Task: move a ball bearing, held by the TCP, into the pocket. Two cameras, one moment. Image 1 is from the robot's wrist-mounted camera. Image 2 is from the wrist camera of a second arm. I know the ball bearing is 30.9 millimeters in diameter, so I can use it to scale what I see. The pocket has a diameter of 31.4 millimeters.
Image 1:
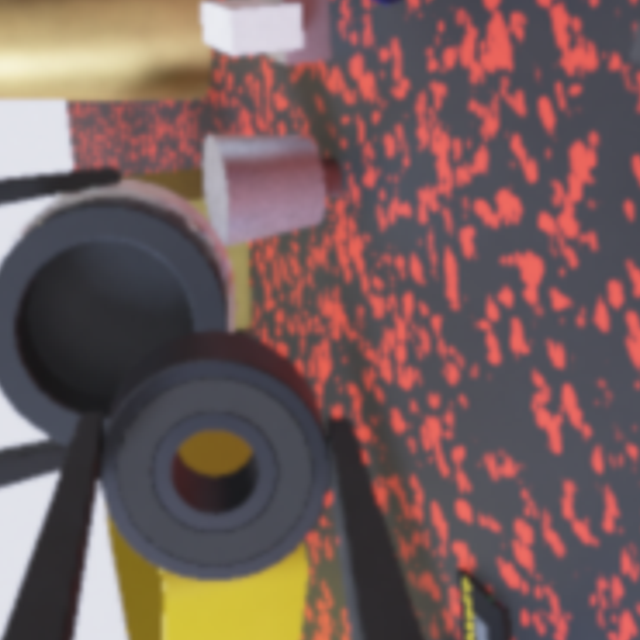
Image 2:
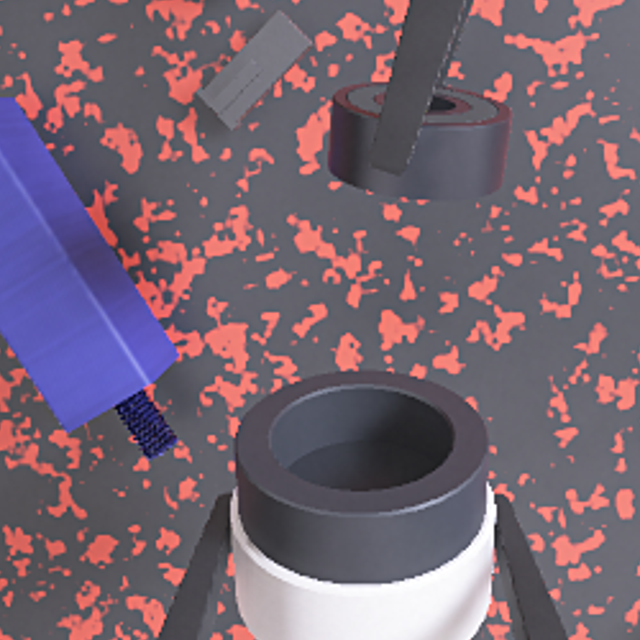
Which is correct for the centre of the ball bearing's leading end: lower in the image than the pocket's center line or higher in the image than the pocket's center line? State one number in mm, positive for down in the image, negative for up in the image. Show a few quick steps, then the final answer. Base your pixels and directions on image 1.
Leading end at [215, 435], pocket at [105, 328]
Gap along the axis ≈ 41.8 mm
Pushed straight in, it lands at [215, 364]
Its miss has a component of 35.8 px down in the image
Scale that way ≈ 5.61 px/mm
Offset = 35.8 / 5.61 = 6.4 mm
Answer: 6.4
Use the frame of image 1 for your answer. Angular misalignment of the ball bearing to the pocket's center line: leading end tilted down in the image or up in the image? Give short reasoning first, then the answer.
Leading end at [215, 435]
10 mm back along its center line: [214, 465]
If it were straight, that would be at [215, 458]
The difference has a component of 6.8 px down in the image
At about 7.38 px/mm, that's 6.8 / 7.38 = 0.9 mm
Its tail end leans asin(0.9 / 10) = 5° that way, so its leading end points up in the image
Answer: Up
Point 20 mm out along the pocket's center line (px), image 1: [93, 355]
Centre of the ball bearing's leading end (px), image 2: [415, 170]
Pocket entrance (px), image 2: [361, 432]
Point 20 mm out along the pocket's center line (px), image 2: [360, 329]
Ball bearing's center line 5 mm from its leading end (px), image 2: [417, 143]
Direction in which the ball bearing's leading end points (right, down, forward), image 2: [-0.08, 0.93, 0.37]
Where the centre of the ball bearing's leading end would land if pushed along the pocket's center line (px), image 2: [412, 378]
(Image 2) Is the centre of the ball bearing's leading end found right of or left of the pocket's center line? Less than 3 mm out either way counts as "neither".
Right
